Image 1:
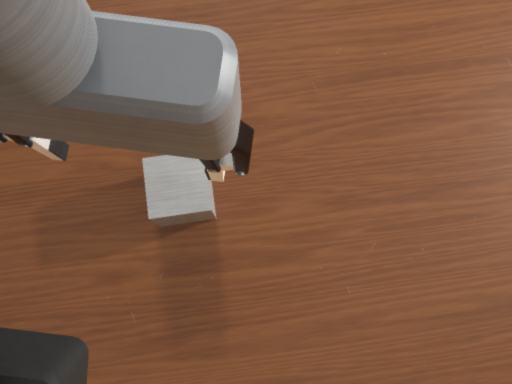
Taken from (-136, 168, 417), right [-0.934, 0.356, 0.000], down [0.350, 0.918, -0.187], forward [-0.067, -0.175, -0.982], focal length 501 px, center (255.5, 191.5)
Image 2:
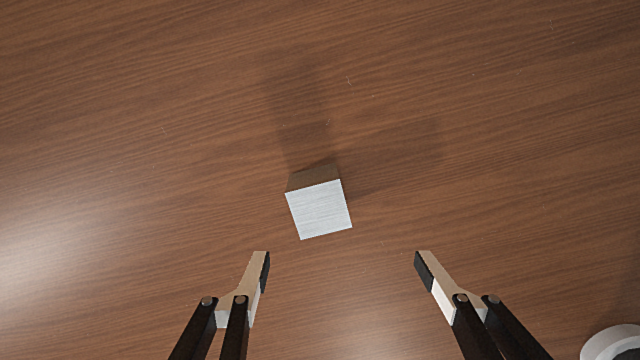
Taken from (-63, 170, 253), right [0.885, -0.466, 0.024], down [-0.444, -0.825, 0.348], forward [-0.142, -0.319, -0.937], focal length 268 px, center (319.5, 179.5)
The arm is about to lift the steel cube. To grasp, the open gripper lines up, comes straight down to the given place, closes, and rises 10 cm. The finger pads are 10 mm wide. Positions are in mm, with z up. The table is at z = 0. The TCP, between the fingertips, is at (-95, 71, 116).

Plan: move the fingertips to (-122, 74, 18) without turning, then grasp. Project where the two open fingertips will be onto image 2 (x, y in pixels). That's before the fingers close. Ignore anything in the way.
(259, 203) and (351, 203)

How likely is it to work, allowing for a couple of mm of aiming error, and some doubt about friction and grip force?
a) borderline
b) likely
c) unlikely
b
